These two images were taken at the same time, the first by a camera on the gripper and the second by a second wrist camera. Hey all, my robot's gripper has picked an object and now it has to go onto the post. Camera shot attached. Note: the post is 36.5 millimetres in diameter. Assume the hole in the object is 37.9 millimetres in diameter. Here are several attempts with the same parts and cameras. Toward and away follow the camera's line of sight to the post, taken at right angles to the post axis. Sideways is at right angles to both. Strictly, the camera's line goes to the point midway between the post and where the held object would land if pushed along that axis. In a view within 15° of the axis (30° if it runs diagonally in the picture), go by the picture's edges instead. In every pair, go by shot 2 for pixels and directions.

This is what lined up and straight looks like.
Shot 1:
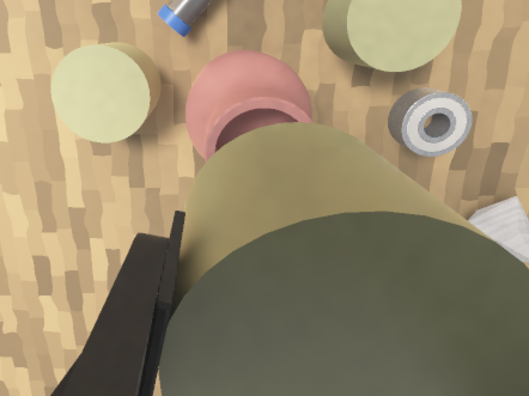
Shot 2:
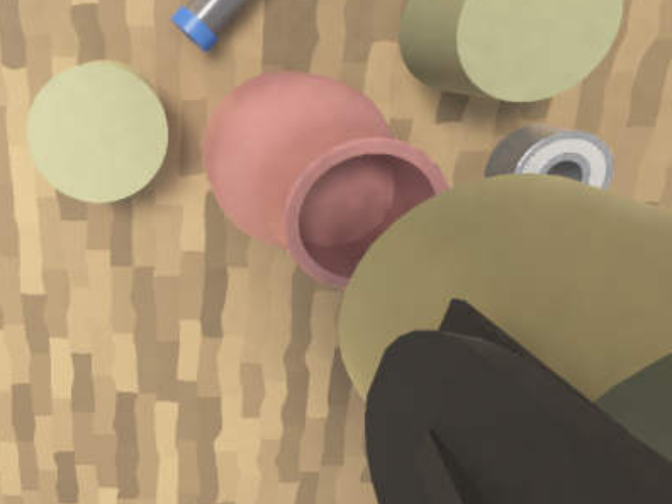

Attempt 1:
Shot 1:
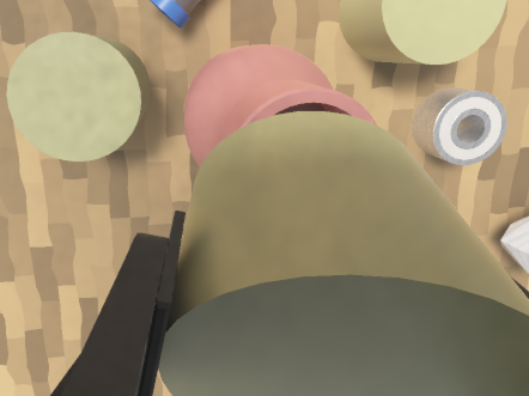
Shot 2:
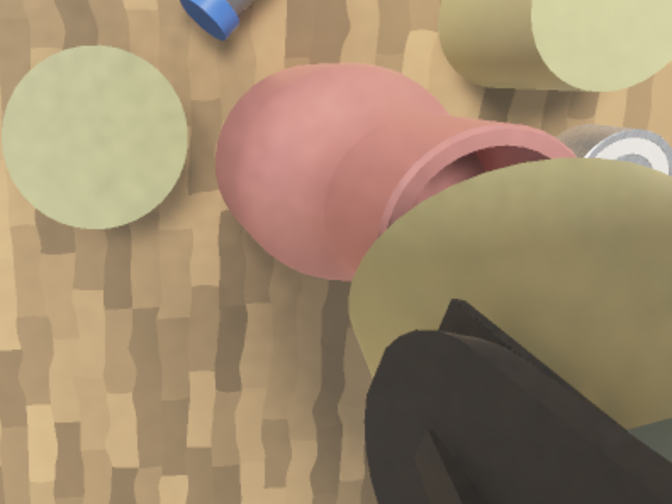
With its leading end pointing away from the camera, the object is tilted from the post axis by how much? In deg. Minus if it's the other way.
2
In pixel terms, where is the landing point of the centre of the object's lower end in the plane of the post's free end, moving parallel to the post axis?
[454, 260]
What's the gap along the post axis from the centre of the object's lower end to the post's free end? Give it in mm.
10.2 mm

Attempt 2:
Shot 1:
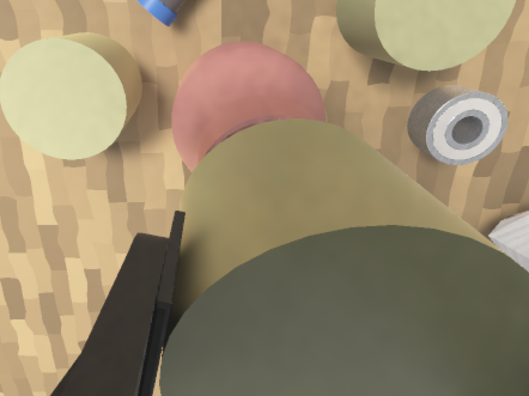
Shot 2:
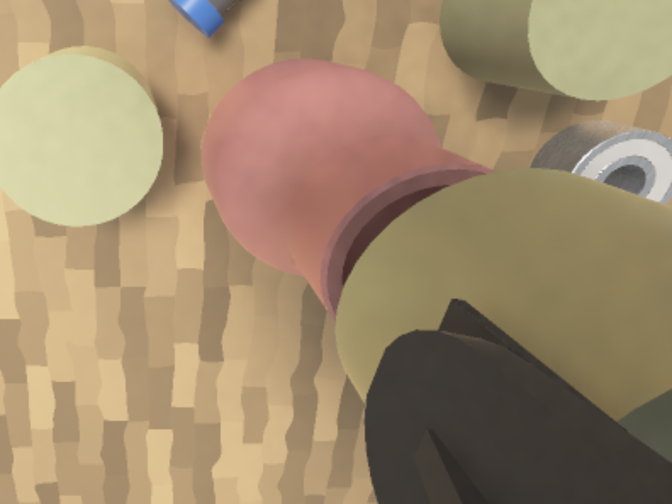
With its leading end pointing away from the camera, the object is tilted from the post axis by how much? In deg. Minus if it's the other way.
0
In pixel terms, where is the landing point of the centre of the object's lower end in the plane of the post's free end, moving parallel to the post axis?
[433, 265]
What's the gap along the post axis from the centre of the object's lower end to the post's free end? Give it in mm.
11.3 mm
